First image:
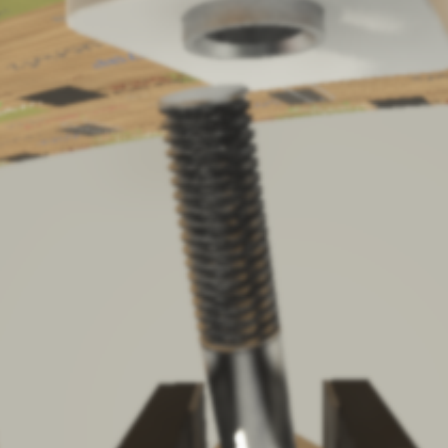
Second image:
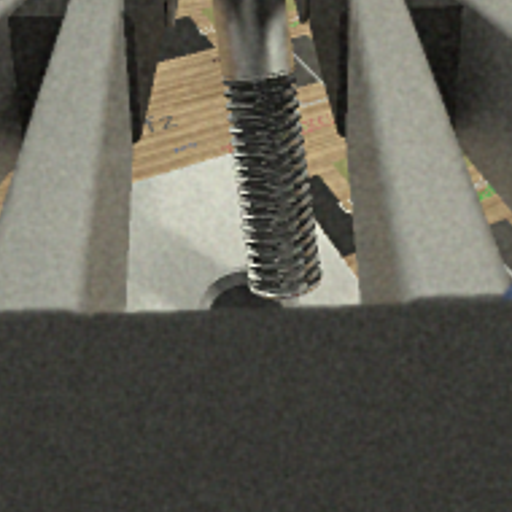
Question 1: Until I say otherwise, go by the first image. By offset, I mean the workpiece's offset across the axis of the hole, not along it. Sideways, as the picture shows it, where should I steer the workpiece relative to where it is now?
Further right
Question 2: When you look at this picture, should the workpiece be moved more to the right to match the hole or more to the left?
right
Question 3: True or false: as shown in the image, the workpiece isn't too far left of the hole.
False
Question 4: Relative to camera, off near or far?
Near
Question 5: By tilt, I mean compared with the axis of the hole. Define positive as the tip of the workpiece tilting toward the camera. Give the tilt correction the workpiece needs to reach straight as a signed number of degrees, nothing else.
-21
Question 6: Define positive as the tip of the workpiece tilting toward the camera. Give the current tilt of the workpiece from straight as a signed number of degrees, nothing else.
21
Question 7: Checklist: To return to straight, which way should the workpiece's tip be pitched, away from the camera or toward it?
The tip should be pitched 21° away from the camera.
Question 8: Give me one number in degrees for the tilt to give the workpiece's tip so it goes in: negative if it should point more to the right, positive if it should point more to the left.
-5°
